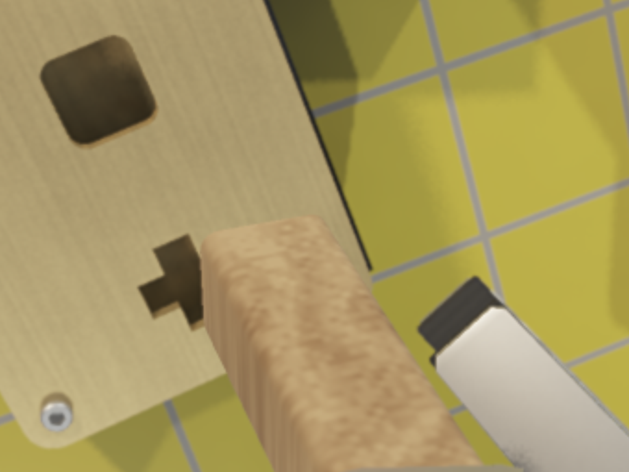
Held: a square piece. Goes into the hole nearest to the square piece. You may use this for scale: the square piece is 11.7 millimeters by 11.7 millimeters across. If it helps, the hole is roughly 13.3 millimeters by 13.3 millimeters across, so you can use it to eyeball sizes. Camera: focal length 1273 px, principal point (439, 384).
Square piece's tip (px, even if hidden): (263, 273)
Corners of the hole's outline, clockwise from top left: (33, 66), (124, 29), (164, 118), (77, 155)
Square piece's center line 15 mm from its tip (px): (320, 375)
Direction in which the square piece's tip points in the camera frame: [-0.41, -0.62, 0.67]
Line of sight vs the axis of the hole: 12.2°
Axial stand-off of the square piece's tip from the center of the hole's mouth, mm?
Unclear from nearly end-on: roughly 69 to 88 mm. A side view would help.
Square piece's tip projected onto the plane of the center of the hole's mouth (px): (157, 101)
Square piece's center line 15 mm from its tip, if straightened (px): (300, 333)
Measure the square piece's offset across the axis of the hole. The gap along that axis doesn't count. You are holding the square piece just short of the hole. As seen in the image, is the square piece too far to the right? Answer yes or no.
Yes
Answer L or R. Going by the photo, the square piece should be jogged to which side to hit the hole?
L
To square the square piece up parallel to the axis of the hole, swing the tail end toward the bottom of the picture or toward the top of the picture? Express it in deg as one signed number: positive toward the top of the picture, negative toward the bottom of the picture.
16.4
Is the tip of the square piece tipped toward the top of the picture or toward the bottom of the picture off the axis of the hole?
Up
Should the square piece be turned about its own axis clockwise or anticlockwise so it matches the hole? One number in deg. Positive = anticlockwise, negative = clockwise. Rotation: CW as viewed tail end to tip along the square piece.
17.3
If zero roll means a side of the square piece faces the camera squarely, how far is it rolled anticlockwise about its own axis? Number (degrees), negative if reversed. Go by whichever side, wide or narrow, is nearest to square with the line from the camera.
-22.8
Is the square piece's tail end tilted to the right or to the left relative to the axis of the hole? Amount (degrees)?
6.5° right
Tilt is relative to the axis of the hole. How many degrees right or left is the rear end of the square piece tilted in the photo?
6.5° right.
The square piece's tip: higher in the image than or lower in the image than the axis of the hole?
Lower
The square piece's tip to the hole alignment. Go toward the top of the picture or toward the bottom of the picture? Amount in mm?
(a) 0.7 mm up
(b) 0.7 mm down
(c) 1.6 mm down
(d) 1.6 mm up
d
